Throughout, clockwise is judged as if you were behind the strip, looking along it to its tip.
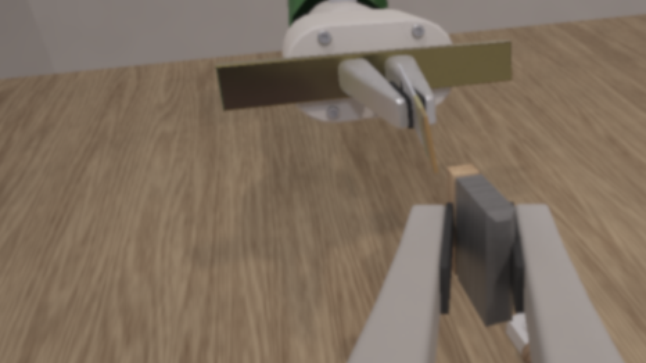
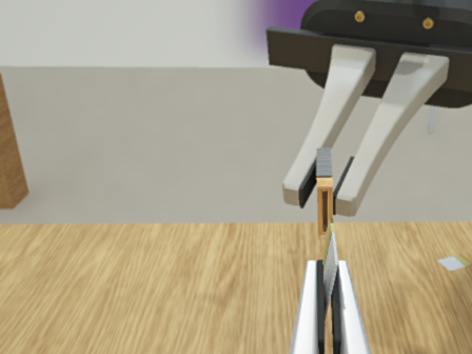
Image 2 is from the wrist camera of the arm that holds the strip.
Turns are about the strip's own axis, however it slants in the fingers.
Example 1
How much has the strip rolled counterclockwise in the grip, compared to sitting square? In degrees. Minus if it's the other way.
-10

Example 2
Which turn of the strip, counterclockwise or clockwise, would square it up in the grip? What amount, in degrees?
10 degrees counterclockwise

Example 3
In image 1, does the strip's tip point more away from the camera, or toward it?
toward
